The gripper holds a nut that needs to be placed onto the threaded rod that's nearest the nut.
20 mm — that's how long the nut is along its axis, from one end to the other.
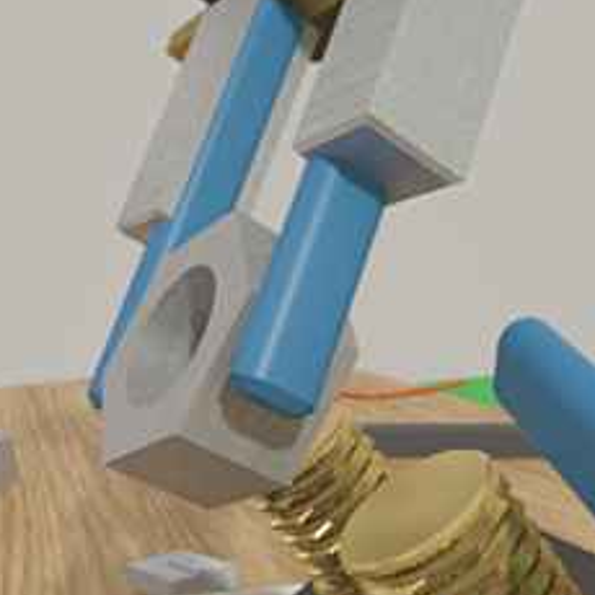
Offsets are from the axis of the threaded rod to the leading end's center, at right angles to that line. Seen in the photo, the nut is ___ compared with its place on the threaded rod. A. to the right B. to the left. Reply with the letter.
A

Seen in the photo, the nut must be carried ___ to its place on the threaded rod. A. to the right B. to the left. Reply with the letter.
B

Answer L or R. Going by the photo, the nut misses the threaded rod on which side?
R

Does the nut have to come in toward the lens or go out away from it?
out

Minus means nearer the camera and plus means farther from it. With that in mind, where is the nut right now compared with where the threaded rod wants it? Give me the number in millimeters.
-7.3 mm

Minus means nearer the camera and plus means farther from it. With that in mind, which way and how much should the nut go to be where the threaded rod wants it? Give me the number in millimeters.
+7.3 mm

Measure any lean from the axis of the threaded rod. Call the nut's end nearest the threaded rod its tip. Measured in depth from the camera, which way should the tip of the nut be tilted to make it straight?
Toward the camera

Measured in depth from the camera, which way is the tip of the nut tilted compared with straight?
Away from the camera

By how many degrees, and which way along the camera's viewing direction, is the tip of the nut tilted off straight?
14.9° away from the camera

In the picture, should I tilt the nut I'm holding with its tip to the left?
Yes
